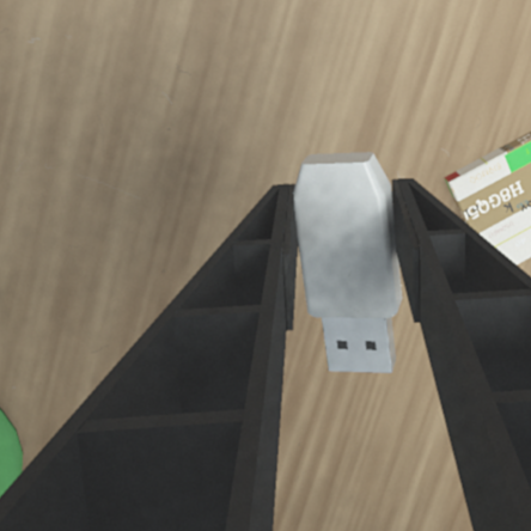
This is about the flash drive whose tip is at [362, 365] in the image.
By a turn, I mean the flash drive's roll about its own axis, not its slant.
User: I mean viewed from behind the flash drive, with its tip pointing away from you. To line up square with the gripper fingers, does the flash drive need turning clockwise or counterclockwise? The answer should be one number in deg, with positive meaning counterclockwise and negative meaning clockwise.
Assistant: 16
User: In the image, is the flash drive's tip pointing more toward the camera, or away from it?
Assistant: away
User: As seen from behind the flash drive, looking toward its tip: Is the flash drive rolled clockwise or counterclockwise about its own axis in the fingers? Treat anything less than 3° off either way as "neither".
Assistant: clockwise
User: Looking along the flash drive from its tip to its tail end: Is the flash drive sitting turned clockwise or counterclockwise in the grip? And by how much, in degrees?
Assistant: 16° counterclockwise
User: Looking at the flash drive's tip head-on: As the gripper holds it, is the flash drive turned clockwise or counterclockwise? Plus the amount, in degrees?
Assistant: 16° counterclockwise
